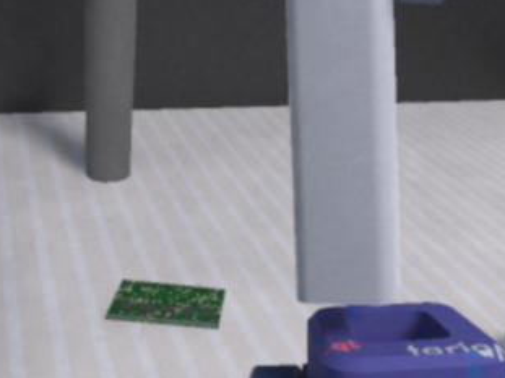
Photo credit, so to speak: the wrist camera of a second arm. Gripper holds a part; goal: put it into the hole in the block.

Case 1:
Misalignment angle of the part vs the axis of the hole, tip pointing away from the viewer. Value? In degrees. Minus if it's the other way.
+2
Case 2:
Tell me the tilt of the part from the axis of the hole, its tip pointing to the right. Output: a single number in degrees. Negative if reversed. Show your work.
Tip at (351, 289)
30 mm back along its center line: (344, 105)
If it were straight, that would be at (352, 105)
The difference has a component of 6.8 px to the left
At about 6.2 px/mm, that's 6.8 / 6.2 = 1.1 mm
Its rear end leans asin(1.1 / 30) = 2° that way, so its tip points to the right
So: +2
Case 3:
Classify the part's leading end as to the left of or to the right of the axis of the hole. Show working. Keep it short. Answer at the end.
Tip at (351, 289), hole at (394, 325)
Gap along the axis ≈ 6.5 mm
Pushed straight in, it lands at (350, 329)
Its miss has a component of 43.9 px to the left
Scale that way ≈ 6.07 px/mm
Offset = 43.9 / 6.07 = 7.2 mm
So: left
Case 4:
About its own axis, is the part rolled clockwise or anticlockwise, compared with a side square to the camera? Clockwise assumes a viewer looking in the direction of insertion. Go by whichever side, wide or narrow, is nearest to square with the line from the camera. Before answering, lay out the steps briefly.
Across its tip, its midline runs from (305, 288) to (398, 291)
Square to the camera, that would run from (304, 291) to (398, 288)
So it's rolled about 11° clockwise
So: clockwise
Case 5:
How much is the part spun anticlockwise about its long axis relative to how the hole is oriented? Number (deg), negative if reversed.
-21
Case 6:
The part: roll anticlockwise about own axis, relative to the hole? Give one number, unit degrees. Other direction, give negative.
-21
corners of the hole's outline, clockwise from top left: (340, 313), (425, 309), (456, 338), (358, 343)
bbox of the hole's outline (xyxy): [340, 309, 456, 343]
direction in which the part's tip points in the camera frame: [0.03, 1.00, 0.05]
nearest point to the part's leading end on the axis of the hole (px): (395, 286)
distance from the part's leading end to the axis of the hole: 7.8 mm
